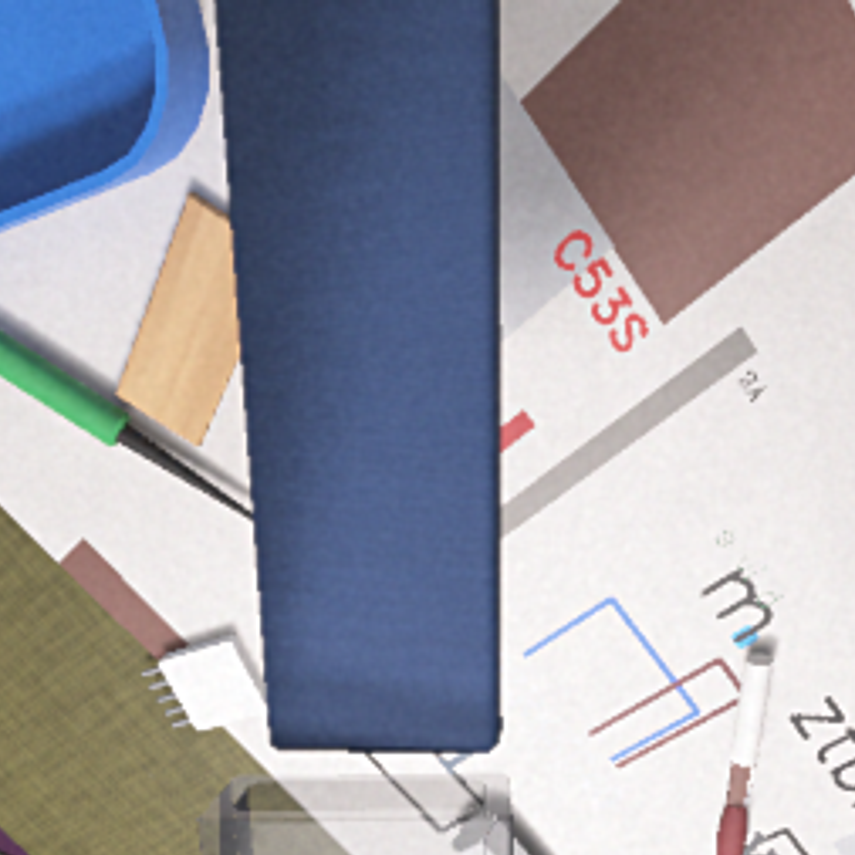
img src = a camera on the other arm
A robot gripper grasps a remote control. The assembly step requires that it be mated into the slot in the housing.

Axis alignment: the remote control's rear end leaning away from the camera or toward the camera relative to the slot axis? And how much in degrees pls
0.0°
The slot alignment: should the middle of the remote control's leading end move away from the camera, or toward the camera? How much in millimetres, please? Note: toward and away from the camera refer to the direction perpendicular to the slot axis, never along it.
Toward, 2 mm
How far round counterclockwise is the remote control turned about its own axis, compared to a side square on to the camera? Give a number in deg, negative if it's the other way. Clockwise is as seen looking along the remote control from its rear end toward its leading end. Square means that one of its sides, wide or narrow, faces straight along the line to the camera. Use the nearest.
-10.2
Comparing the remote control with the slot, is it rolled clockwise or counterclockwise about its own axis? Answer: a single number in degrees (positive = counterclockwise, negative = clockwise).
-5.1
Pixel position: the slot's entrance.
[362, 794]
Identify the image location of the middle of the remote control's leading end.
[388, 744]
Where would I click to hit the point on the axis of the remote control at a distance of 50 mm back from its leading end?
[373, 355]
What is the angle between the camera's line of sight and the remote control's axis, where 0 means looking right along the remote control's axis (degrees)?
76.7°
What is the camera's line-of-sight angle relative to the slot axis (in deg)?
73.9°
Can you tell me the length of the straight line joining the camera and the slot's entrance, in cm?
14.2 cm
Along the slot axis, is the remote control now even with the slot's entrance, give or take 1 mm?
No
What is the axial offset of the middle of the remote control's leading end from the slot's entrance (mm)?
7 mm
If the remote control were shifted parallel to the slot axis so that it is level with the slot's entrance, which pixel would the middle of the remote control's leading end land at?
[389, 790]
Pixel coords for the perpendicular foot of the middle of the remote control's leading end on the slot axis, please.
[360, 748]
